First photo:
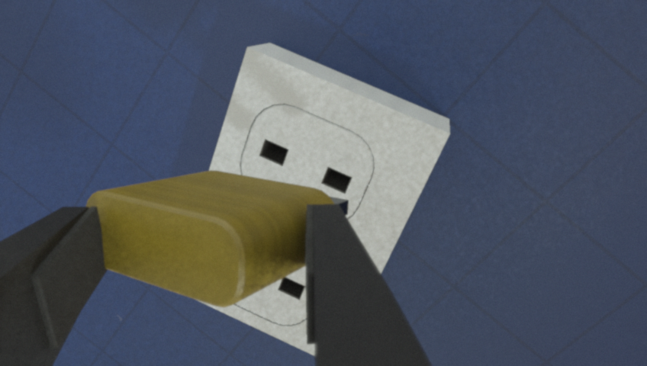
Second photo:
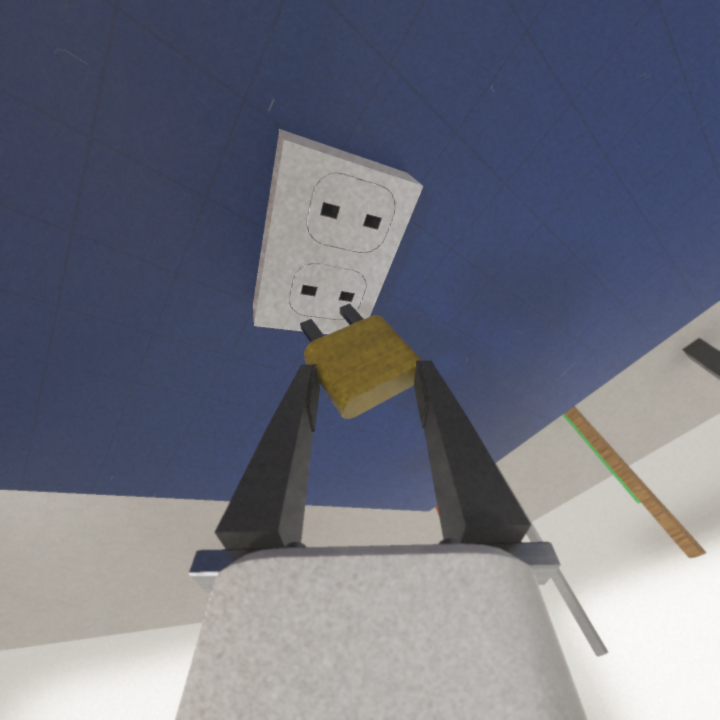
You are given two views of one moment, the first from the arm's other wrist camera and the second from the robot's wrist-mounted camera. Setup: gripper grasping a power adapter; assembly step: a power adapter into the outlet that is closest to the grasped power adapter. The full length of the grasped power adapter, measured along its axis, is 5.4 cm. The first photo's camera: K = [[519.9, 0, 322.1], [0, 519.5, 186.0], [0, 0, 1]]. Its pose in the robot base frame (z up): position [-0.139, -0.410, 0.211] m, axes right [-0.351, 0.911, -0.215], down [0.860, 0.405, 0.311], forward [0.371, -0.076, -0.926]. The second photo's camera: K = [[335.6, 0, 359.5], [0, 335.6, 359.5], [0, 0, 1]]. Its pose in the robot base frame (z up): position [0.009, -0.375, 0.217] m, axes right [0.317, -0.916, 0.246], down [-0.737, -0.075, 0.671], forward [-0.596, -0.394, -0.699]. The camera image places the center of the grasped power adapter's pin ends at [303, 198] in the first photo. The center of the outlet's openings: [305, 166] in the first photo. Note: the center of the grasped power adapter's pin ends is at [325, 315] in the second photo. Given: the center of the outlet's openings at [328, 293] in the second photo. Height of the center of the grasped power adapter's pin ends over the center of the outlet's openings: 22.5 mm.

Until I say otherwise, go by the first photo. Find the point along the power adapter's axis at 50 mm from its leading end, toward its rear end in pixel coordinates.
[168, 241]

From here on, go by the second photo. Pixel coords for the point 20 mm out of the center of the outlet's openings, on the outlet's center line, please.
[335, 314]

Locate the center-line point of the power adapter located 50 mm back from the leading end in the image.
[381, 385]

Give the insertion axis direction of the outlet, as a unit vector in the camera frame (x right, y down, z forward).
[-0.25, -0.67, 0.70]

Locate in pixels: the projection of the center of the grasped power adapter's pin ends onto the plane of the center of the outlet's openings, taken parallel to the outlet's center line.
[318, 291]

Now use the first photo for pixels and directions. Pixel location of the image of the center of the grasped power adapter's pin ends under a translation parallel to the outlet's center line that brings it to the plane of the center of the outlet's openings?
[321, 174]

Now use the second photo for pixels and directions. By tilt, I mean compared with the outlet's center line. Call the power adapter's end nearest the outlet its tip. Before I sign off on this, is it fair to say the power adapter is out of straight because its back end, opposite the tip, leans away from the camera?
Yes

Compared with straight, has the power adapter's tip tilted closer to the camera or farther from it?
Closer to the camera.

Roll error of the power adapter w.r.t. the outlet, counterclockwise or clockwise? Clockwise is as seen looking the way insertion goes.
counterclockwise

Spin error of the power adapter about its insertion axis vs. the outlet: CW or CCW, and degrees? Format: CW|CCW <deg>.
CCW 21

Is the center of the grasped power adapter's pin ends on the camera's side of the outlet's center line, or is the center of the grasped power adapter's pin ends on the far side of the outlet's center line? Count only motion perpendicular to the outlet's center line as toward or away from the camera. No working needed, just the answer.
camera's side

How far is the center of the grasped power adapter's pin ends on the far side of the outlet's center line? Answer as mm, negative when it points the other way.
-3

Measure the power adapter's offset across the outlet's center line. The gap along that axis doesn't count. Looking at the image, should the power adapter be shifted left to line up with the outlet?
No

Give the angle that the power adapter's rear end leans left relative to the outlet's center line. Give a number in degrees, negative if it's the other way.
-16

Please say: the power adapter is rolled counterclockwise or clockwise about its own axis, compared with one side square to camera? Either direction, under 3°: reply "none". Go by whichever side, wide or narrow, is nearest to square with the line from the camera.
clockwise
